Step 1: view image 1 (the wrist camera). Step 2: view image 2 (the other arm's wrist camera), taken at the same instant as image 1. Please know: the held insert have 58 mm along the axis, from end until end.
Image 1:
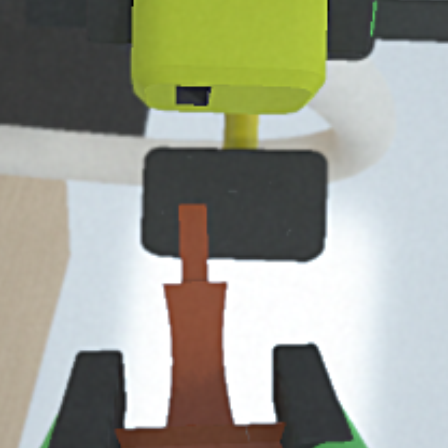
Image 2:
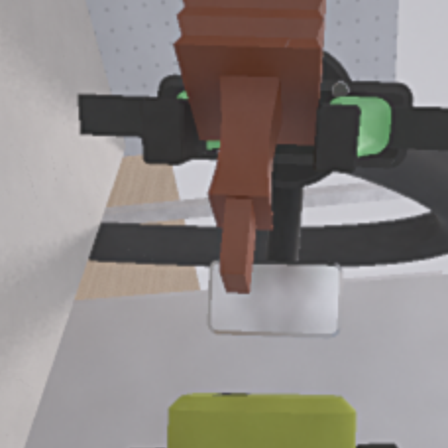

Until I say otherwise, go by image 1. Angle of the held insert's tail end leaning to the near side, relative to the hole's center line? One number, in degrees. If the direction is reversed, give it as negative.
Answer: 11
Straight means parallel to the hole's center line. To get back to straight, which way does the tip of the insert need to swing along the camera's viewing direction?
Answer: Toward the camera
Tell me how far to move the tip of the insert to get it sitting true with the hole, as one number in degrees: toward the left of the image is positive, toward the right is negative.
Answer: -3°
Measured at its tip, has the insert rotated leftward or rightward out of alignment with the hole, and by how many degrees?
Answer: Leftward, 3°
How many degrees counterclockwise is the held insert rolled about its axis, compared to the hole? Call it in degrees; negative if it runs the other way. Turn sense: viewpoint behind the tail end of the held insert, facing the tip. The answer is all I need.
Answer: 2
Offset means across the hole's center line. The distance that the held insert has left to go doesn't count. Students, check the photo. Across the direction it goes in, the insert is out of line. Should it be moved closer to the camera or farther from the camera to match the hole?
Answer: Closer
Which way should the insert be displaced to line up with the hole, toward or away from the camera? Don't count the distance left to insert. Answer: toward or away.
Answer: toward
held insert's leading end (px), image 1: (192, 213)
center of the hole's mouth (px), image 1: (192, 96)
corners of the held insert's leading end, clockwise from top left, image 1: (179, 204), (205, 204), (204, 221), (181, 222)
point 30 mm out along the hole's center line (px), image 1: (188, 280)
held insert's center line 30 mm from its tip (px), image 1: (199, 396)
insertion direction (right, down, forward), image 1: [0.02, -1.00, 0.03]
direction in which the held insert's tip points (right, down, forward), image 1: [-0.04, -0.97, 0.23]
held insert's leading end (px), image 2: (234, 284)
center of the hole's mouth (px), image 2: (232, 394)
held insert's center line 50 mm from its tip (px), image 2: (259, 22)
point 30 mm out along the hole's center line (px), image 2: (235, 222)
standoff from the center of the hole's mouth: 18.9 mm
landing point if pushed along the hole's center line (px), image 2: (233, 395)
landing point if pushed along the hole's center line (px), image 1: (195, 101)
